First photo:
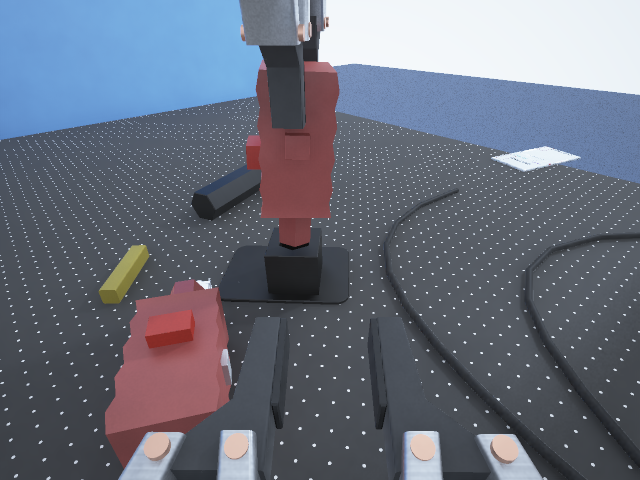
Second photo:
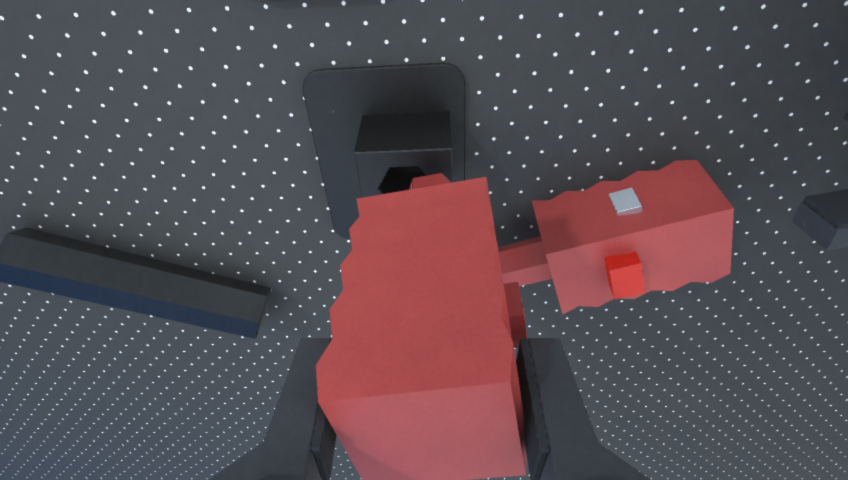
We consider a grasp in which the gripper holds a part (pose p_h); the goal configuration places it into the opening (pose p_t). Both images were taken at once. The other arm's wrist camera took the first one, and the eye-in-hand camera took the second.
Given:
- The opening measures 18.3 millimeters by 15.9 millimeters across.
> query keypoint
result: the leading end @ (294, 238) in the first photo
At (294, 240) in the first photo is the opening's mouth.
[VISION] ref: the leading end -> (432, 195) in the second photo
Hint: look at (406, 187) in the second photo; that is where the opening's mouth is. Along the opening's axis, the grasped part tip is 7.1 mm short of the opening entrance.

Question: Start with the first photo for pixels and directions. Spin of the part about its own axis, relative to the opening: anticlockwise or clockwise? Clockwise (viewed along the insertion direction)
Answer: Anticlockwise
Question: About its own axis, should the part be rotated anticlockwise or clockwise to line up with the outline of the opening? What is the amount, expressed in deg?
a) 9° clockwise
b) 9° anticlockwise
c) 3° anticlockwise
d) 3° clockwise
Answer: a
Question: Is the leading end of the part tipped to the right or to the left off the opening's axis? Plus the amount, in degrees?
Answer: Left, 4°
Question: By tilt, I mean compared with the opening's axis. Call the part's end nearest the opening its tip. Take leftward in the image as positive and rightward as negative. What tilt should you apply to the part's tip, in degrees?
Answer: -4°
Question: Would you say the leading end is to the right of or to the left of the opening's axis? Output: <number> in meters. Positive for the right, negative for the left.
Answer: 0.000
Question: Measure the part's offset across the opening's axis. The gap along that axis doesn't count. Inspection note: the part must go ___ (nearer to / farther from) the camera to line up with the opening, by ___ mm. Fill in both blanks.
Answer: Farther from, 9 mm
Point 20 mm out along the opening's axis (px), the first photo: (292, 208)
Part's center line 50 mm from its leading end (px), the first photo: (295, 143)
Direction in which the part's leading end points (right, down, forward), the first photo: [-0.05, 0.85, 0.52]
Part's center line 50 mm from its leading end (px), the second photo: (431, 311)
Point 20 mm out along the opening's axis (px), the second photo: (403, 227)
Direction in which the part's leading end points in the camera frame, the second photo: [0.03, -0.60, 0.80]
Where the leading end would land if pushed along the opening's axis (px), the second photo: (432, 182)
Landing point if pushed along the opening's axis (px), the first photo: (295, 249)
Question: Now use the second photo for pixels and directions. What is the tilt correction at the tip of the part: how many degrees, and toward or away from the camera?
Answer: 4° toward the camera
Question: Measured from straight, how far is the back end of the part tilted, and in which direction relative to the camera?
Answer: 4°, toward the camera
